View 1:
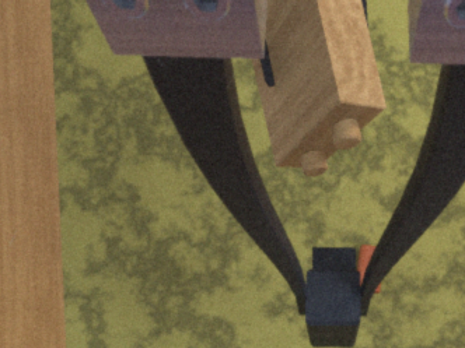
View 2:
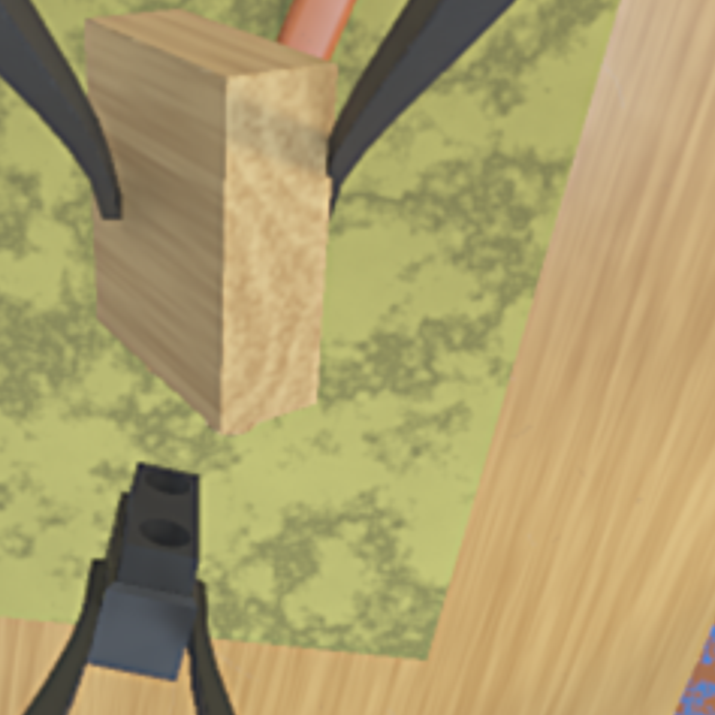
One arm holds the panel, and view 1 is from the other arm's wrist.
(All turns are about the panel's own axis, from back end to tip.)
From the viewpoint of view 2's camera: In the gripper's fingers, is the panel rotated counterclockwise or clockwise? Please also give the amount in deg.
32° counterclockwise

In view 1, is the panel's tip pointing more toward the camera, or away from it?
Toward
